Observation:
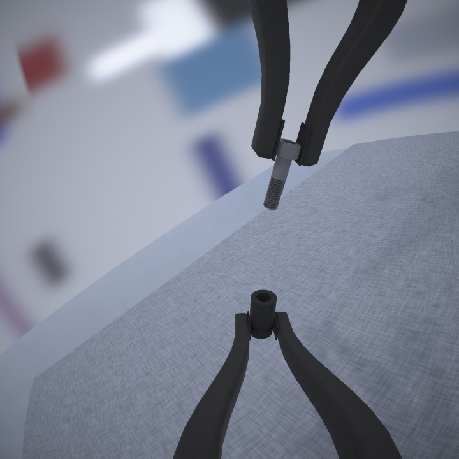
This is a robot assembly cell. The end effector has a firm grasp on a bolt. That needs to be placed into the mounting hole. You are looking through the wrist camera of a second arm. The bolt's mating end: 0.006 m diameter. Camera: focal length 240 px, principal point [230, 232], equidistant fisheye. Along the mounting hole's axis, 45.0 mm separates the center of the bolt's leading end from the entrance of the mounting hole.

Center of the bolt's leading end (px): [270, 206]
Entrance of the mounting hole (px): [263, 297]
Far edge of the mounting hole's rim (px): [264, 292]
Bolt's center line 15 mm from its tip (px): [280, 171]
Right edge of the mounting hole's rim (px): [271, 297]
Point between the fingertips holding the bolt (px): [283, 159]
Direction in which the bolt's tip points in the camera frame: [-0.18, 0.80, 0.57]
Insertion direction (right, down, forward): [0.00, 0.94, 0.35]
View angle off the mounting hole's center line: 54°
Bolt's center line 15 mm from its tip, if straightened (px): [271, 168]
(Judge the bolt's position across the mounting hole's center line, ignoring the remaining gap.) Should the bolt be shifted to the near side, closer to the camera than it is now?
No
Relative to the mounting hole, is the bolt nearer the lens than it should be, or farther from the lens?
Nearer
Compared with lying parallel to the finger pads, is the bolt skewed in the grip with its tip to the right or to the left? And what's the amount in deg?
0°
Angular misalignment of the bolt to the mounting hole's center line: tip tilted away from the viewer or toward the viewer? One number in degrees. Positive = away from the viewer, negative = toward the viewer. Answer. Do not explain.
13
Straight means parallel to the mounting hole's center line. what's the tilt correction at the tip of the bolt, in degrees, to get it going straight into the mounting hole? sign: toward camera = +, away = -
+13°
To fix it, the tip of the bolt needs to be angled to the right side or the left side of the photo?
It needs to be angled to the right side.
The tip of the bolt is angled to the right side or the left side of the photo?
It is angled to the left side.
